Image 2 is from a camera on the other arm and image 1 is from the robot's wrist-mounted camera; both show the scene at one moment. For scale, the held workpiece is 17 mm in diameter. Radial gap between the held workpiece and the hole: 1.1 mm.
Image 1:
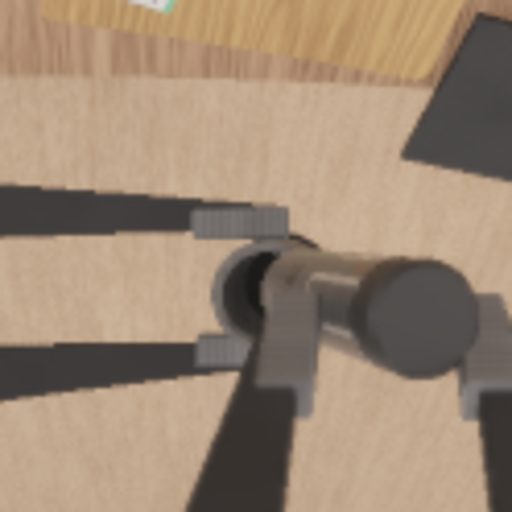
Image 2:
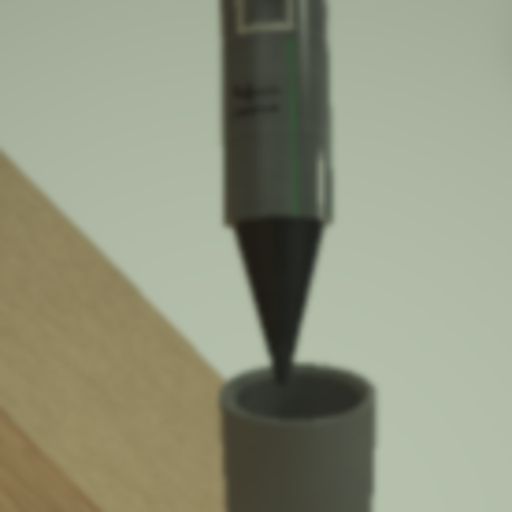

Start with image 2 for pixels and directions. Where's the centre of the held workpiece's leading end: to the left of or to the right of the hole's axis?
left
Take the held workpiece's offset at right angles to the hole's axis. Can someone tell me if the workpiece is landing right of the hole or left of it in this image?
It's landing left of it.
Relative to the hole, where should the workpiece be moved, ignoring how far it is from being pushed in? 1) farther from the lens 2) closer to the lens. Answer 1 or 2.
2
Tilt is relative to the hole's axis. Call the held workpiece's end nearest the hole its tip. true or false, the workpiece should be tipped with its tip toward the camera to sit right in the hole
false
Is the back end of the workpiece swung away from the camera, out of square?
Yes
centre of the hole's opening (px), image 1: [264, 296]
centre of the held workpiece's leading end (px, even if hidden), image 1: [272, 285]
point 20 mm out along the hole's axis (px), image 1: [253, 304]
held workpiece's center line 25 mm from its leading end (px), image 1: [304, 292]
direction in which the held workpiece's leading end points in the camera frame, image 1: [-0.32, -0.10, 0.94]
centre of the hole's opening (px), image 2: [298, 391]
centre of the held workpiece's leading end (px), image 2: [282, 384]
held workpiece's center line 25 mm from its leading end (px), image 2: [278, 222]
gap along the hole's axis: 0.4 mm
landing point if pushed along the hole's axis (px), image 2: [282, 386]
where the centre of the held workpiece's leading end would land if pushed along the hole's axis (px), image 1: [272, 285]
